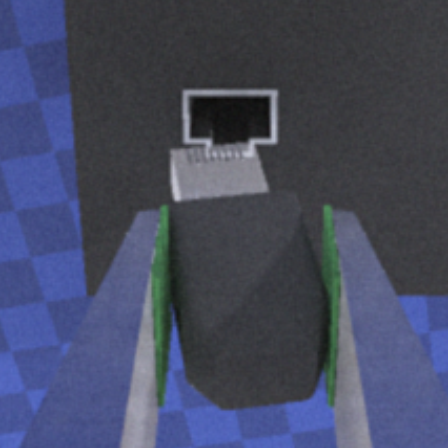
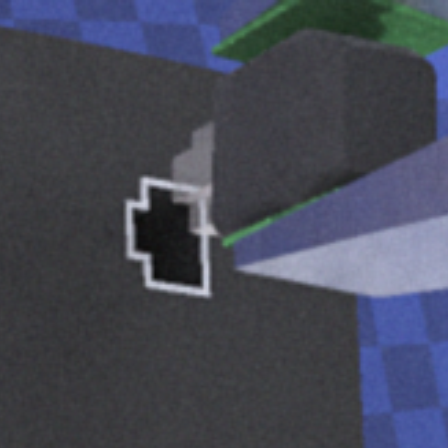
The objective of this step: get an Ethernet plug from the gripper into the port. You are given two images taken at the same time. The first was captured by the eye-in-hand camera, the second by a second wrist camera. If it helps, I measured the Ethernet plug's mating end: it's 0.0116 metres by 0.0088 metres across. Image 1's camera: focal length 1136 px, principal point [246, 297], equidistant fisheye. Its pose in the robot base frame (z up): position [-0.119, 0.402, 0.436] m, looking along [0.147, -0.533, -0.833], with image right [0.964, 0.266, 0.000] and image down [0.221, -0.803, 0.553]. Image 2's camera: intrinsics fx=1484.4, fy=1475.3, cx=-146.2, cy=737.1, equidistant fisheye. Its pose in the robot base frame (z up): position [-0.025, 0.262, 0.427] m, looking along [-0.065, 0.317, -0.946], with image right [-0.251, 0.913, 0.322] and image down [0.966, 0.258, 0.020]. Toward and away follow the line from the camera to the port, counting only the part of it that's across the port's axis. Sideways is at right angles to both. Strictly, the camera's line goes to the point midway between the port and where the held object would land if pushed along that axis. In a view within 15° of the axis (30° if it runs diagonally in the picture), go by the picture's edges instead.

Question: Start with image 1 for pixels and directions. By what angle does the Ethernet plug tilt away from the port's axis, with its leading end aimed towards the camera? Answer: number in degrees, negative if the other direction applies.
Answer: 10
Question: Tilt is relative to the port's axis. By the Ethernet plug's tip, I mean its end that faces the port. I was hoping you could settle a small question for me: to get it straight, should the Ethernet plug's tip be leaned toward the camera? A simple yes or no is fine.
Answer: No
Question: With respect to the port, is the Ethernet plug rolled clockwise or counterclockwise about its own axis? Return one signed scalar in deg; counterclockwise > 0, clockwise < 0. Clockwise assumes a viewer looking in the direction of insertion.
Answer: 0
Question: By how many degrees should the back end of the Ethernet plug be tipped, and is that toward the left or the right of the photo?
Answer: 10°, toward the left.
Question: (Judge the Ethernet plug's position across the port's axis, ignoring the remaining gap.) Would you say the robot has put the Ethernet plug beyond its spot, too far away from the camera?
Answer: Yes
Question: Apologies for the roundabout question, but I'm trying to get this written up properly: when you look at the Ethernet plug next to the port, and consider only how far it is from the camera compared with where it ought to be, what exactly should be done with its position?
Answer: Move it closer to the camera
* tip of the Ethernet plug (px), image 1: [212, 163]
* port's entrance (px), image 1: [230, 116]
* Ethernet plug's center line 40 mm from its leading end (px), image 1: [265, 373]
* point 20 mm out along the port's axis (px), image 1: [228, 178]
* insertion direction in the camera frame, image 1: [0.00, -0.55, 0.83]
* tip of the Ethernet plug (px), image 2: [217, 185]
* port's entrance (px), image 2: [175, 236]
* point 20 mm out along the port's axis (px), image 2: [270, 187]
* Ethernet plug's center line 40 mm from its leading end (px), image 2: [386, 116]
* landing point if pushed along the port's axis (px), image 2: [162, 216]
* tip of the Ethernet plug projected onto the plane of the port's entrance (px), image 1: [214, 127]
